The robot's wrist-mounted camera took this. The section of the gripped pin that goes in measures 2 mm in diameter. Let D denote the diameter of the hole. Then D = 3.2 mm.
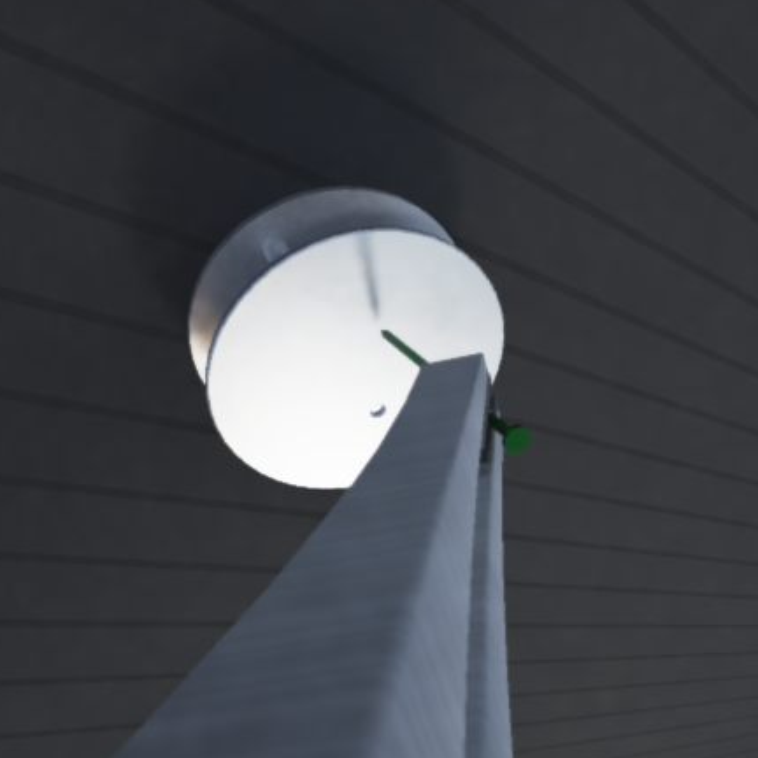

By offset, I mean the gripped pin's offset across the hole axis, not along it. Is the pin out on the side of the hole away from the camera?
No
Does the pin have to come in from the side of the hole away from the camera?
No
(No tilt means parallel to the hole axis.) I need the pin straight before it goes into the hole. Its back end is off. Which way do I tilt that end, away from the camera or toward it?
Away from the camera.
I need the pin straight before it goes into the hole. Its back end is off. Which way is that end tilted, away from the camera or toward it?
Toward the camera.
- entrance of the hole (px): (378,410)
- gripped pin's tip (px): (381,330)
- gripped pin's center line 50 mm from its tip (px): (485,414)
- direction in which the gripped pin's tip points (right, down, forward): [-0.48, -0.34, 0.81]
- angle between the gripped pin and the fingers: 30 degrees
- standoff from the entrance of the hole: 1.3 mm
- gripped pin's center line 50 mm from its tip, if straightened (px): (481,479)
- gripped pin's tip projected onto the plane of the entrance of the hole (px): (379,327)
